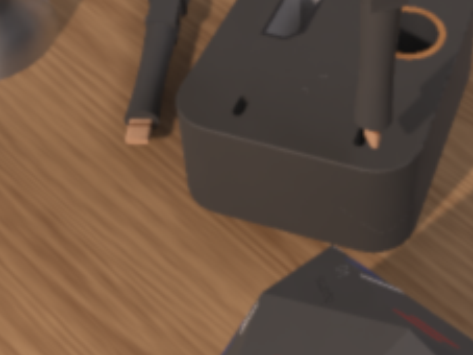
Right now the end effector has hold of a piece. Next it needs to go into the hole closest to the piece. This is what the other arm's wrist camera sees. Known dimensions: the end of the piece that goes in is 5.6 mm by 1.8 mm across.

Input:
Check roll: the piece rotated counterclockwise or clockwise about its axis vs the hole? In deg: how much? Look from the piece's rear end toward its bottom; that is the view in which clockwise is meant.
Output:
counterclockwise, 38.7°
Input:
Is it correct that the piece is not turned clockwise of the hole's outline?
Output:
Yes
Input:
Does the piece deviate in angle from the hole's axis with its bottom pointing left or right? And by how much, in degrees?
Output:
left, 1.4°
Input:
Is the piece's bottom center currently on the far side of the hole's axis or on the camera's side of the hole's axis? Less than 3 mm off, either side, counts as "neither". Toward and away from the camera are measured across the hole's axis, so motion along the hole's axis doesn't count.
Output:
camera's side
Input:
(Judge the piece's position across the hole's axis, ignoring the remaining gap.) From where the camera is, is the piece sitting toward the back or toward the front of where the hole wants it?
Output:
front
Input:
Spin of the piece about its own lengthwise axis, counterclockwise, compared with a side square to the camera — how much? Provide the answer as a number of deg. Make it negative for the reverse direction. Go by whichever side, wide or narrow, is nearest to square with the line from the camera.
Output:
+24.0
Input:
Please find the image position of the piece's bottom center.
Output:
[371, 138]
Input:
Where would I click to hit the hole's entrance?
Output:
[361, 135]
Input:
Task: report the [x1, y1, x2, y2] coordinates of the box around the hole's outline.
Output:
[353, 125, 370, 146]
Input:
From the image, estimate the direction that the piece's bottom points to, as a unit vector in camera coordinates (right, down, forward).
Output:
[-0.10, 0.76, 0.64]
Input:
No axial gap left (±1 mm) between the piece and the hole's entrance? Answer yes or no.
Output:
no
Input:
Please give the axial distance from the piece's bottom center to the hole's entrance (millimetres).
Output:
6.6 mm
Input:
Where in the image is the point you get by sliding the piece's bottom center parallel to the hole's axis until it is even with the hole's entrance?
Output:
[370, 159]
